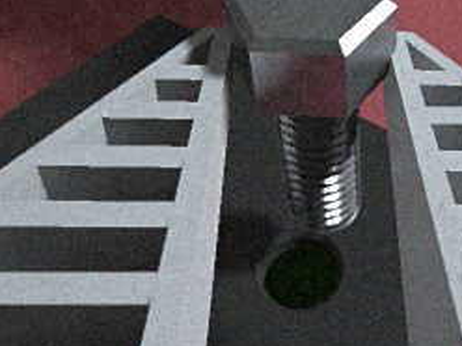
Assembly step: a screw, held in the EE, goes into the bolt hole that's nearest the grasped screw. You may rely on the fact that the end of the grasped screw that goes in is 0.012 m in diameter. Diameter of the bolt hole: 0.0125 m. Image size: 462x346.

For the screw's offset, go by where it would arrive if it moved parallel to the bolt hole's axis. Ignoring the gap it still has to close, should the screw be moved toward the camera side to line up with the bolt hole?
Yes
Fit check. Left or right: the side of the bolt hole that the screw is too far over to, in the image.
Right
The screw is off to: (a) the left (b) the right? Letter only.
b
